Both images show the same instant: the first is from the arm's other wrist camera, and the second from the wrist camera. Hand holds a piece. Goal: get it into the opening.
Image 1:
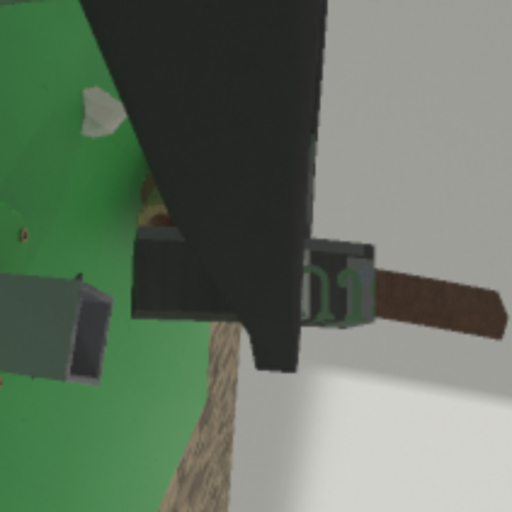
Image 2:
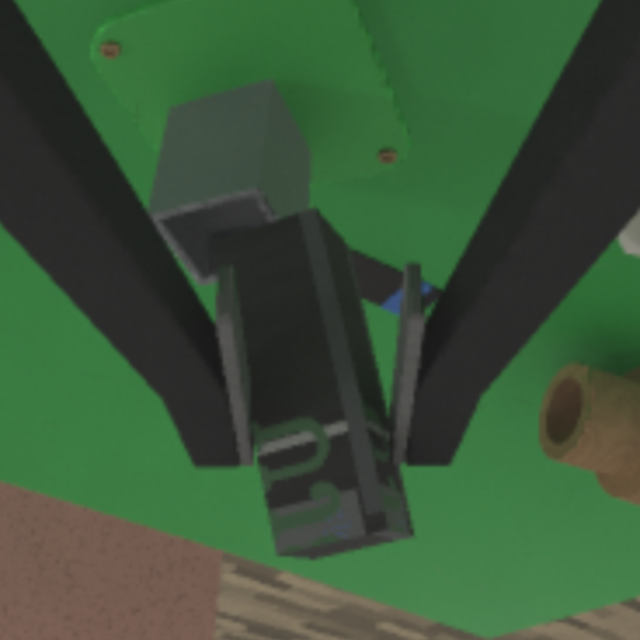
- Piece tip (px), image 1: [134, 274]
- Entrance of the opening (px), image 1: [92, 336]
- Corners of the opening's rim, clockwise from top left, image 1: [84, 290], [111, 303], [99, 378], [70, 373]
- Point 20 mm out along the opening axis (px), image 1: [174, 347]
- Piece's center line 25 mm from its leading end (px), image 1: [245, 279]
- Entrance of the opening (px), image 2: [227, 241]
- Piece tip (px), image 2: [283, 242]
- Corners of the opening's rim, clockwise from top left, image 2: [159, 221], [253, 197], [292, 261], [203, 280]
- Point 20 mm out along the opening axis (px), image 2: [216, 325]
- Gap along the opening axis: 9.8 mm
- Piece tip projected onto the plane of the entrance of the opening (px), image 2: [286, 202]
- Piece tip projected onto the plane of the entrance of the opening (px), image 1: [93, 270]
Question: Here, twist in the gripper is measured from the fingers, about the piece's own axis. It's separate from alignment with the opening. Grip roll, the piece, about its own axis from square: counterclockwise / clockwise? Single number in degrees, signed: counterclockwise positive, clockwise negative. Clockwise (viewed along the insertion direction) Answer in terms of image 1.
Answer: 18
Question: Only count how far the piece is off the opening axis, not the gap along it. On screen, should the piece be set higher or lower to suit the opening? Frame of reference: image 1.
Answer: lower
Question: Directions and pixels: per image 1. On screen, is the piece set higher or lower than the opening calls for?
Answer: higher
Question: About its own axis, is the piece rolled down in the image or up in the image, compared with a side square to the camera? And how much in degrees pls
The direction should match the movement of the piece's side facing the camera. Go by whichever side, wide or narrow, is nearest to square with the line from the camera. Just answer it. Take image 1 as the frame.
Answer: 10° up
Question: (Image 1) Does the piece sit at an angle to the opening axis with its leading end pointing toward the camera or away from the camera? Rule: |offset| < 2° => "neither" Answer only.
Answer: Toward
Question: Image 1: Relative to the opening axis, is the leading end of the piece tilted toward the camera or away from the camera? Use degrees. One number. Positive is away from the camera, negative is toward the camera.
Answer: -21
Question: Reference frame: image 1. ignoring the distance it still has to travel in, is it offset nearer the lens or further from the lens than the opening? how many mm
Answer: nearer the lens, 4.5 mm
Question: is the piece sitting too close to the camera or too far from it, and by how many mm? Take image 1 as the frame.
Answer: too close to the camera, 4.5 mm
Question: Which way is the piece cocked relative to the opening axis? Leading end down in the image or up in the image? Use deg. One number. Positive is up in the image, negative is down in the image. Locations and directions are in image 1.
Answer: -5
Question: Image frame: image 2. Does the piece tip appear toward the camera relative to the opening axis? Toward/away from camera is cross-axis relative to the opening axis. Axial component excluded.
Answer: Yes
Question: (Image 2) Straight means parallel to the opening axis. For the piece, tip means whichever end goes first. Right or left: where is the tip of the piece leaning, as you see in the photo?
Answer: left
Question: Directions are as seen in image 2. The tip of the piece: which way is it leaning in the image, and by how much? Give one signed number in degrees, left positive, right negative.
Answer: 16°
